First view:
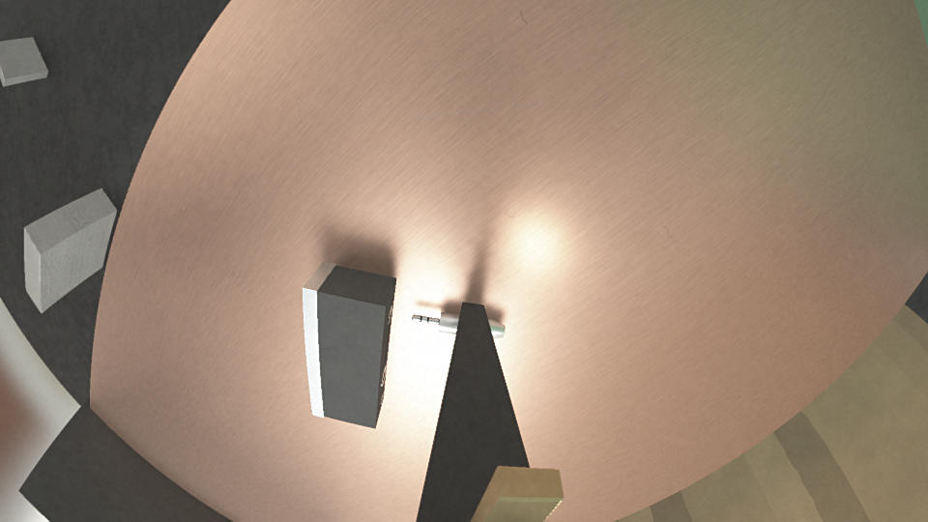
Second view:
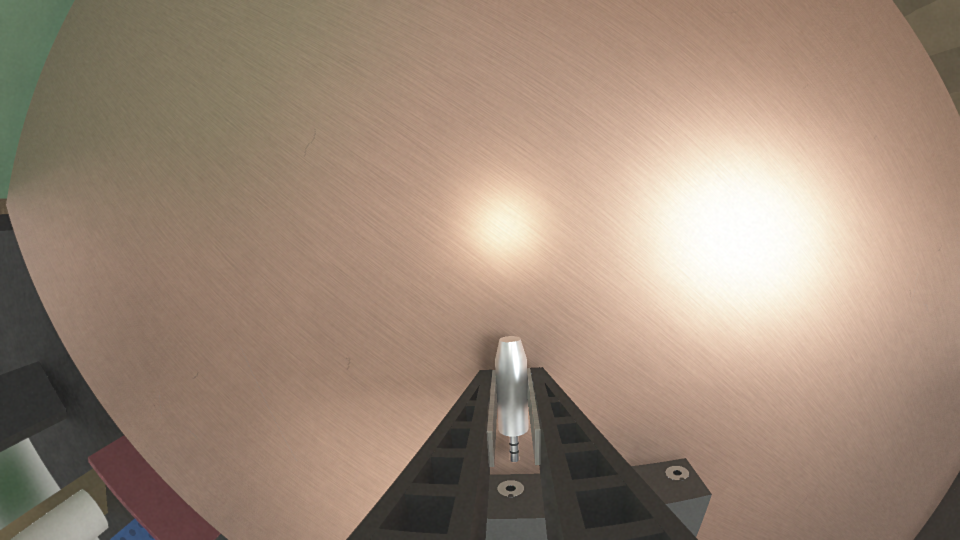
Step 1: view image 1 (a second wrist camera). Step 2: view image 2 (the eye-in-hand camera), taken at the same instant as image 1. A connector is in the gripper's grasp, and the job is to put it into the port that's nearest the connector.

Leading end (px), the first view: [412, 317]
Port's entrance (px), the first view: [390, 314]
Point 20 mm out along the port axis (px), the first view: [429, 322]
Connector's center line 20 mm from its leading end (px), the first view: [451, 323]
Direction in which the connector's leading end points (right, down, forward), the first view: [-0.99, -0.16, -0.05]
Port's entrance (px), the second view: [510, 488]
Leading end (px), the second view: [514, 460]
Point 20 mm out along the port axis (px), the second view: [511, 445]
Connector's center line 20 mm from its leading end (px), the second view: [512, 413]
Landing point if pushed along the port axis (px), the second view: [514, 482]
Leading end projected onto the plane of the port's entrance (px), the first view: [391, 313]

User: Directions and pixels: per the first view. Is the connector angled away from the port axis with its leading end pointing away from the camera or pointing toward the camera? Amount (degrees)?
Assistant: 1.2° away

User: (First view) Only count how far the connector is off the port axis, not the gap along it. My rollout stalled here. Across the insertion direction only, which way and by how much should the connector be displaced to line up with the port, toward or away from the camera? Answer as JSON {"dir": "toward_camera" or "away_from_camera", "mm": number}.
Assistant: {"dir": "toward_camera", "mm": 3.5}

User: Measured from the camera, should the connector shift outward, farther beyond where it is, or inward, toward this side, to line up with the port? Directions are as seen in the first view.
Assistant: Inward

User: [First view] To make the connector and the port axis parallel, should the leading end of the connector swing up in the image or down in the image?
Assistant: Up

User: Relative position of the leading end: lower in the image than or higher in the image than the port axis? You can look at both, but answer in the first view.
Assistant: Higher
